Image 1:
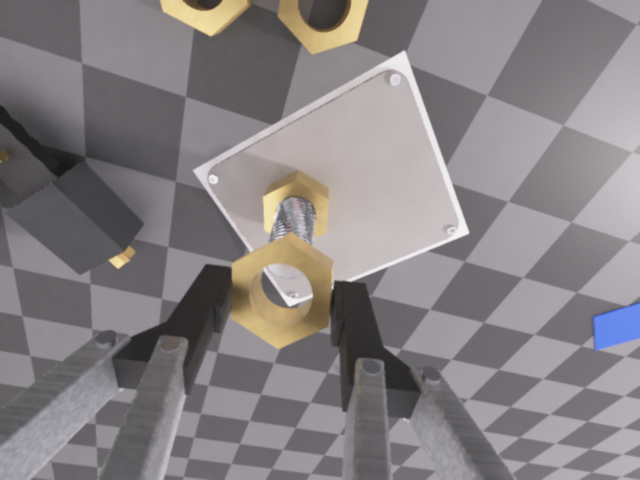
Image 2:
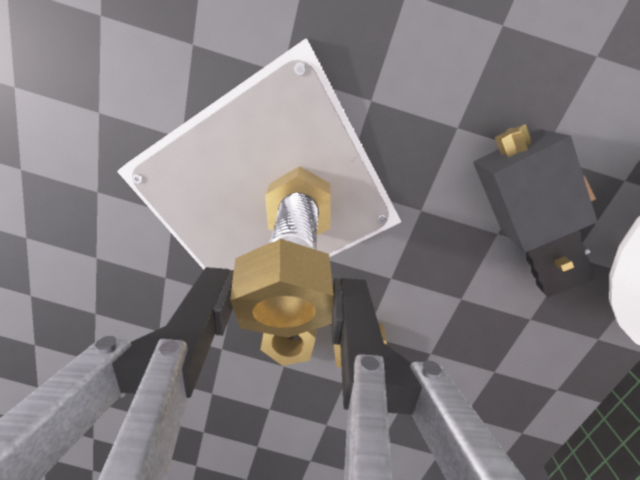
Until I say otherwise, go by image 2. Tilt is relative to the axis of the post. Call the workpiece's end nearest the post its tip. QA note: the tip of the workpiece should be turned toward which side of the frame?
Right
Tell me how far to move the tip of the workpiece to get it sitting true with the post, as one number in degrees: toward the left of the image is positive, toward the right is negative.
-8°
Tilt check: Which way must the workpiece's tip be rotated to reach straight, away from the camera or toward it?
The tip must be rotated 19° away from the camera.
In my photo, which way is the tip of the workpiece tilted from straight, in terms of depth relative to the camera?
Toward the camera
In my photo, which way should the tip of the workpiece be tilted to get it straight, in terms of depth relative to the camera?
Away from the camera
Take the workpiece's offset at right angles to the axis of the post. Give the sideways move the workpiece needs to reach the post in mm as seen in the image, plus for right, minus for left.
+1.6 mm
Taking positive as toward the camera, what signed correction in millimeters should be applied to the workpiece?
-1.1 mm
